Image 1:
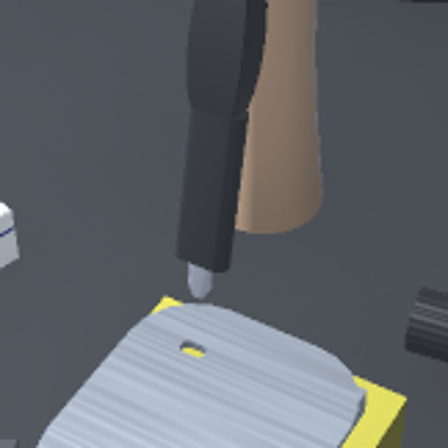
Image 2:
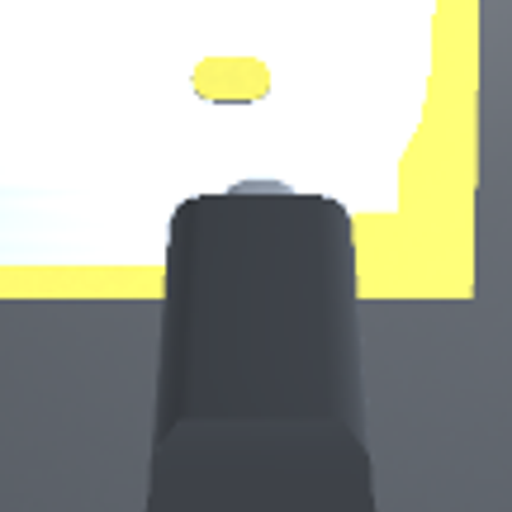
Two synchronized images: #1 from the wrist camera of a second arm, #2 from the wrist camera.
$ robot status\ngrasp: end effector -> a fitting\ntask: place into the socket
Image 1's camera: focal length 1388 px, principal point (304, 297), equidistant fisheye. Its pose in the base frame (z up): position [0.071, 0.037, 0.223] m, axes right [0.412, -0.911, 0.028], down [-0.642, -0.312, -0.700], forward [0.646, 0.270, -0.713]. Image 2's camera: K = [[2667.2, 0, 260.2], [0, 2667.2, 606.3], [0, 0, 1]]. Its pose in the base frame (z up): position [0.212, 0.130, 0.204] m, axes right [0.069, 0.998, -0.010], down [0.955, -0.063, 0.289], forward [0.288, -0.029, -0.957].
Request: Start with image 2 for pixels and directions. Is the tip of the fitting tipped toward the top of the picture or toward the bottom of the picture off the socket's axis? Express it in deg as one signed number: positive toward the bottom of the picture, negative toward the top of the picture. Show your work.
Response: Tip at (260, 184)
30 mm back along its center line: (260, 388)
If it were straight, that would be at (255, 262)
The difference has a component of 129.2 px toward the bottom of the picture
At about 18.31 px/mm, that's 129.2 / 18.31 = 7.1 mm
Its back end leans asin(7.1 / 30) = 14° that way, so its tip points toward the top of the picture
Final answer: -14

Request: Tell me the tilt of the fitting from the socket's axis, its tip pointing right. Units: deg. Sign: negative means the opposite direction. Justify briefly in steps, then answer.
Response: Tip at (260, 184)
30 mm back along its center line: (260, 388)
If it were straight, that would be at (255, 262)
The difference has a component of 5.2 px right
At about 18.54 px/mm, that's 5.2 / 18.54 = 0.3 mm
Its back end leans asin(0.3 / 30) = 1° that way, so its tip points left
Final answer: -1

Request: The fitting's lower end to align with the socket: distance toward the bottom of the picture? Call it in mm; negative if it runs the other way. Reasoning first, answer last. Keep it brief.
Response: Tip at (260, 184), socket at (231, 79)
Gap along the axis ≈ 8.2 mm
Pushed straight in, it lands at (261, 167)
Its miss has a component of 88.1 px toward the bottom of the picture
Scale that way ≈ 15.11 px/mm
Offset = 88.1 / 15.11 = 5.8 mm
Final answer: -5.8

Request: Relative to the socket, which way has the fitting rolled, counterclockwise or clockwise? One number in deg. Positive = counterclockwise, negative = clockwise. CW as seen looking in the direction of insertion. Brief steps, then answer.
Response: Across its tip, its midline runs from (243, 184) to (278, 184)
Matched to the socket, that would run from (243, 184) to (278, 184)
So it's rolled about 0°
Final answer: 0

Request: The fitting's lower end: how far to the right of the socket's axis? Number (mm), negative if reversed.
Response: 2.0
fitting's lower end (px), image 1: (198, 296)
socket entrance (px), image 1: (193, 348)
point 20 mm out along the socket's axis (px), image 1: (189, 274)
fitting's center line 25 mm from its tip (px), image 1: (210, 182)
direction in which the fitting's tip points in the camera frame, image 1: [-0.13, 0.83, 0.54]
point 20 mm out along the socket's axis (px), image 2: (224, 113)
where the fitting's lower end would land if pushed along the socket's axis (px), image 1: (199, 325)

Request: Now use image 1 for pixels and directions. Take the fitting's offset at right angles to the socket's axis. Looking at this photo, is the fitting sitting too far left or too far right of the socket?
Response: It's sitting too far right.
